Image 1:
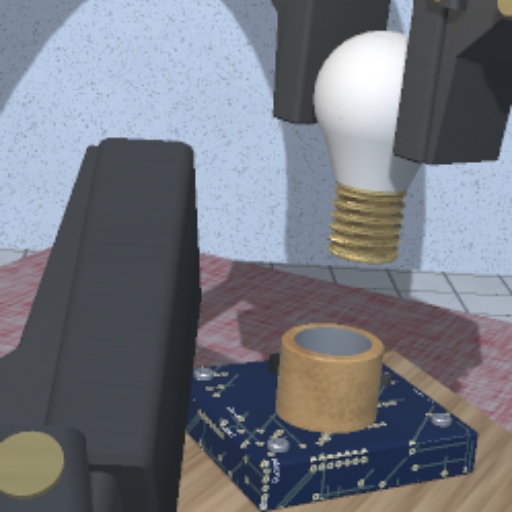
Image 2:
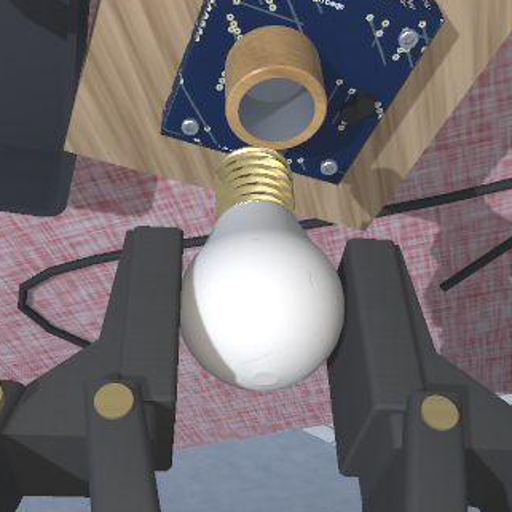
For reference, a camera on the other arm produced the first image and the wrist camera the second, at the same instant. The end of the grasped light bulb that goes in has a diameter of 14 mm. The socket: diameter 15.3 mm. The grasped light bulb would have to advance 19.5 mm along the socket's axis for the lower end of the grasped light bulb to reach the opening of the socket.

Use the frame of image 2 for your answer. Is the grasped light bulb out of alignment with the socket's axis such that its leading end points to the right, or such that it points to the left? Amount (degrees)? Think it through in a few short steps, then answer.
Leading end at (253, 173)
30 mm back along its center line: (260, 308)
If it were straight, that would be at (260, 303)
The difference has a component of 0.6 px to the left
At about 6.62 px/mm, that's 0.6 / 6.62 = 0.1 mm
Its tail end leans asin(0.1 / 30) = 0° that way
So: 0 degrees
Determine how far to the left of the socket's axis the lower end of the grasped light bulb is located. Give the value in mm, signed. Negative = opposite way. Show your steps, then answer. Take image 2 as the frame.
Leading end at (253, 173), socket at (276, 111)
Gap along the axis ≈ 19.5 mm
Pushed straight in, it lands at (249, 109)
Its miss has a component of 26.6 px to the left
Scale that way ≈ 5.06 px/mm
Offset = 26.6 / 5.06 = 5.3 mm
So: 5.3
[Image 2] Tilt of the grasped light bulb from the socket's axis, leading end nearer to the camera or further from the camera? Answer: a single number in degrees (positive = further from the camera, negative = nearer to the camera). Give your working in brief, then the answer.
Leading end at (253, 173)
30 mm back along its center line: (260, 308)
If it were straight, that would be at (260, 303)
The difference has a component of 4.7 px further from the camera
At about 4.13 px/mm, that's 4.7 / 4.13 = 1.1 mm
Its tail end leans asin(1.1 / 30) = 2° that way, so its leading end points nearer to the camera
So: -2
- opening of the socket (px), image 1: (333, 341)
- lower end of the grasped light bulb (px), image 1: (362, 254)
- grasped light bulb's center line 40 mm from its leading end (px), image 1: (389, 44)
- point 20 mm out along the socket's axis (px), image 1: (343, 243)
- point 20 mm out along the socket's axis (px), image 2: (283, 177)
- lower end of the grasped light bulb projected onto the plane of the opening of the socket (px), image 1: (352, 349)
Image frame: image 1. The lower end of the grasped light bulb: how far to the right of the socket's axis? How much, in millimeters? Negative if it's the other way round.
3.9
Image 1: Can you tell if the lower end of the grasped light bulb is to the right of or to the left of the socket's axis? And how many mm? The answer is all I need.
right, 3.9 mm
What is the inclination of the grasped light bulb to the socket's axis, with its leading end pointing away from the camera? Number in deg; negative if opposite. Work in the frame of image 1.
-2
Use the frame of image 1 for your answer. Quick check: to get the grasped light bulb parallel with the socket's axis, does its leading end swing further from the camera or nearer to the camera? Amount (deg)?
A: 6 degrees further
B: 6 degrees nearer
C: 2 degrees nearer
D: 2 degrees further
D
